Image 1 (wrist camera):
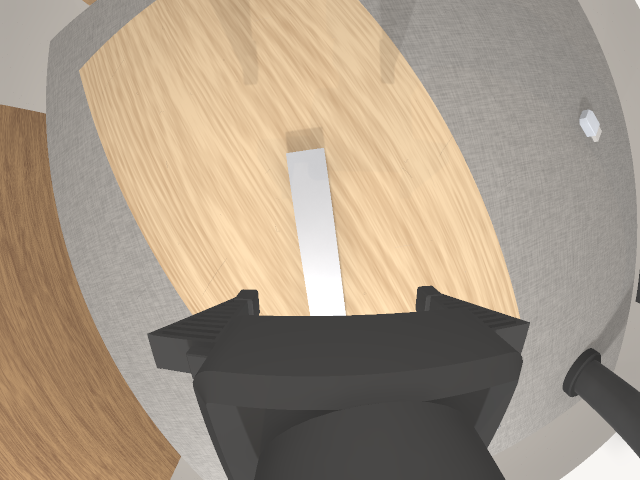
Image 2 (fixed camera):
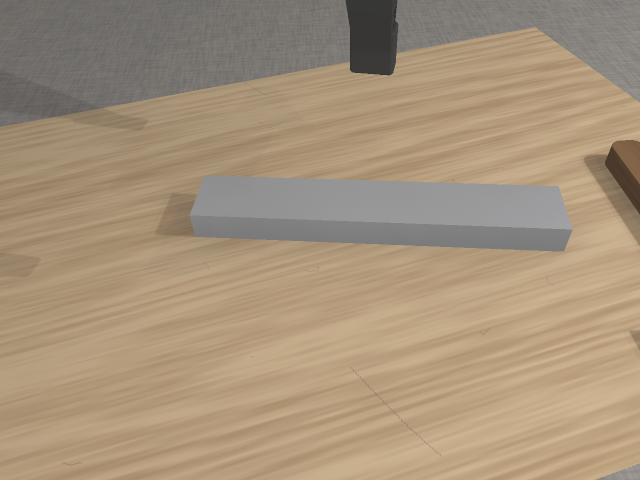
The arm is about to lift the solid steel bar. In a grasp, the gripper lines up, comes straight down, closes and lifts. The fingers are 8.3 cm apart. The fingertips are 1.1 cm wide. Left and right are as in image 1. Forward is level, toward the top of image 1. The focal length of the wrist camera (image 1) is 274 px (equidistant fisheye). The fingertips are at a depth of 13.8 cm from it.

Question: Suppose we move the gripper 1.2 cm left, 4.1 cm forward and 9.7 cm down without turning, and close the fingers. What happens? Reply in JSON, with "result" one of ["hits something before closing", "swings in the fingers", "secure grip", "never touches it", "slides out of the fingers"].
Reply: {"result": "swings in the fingers"}
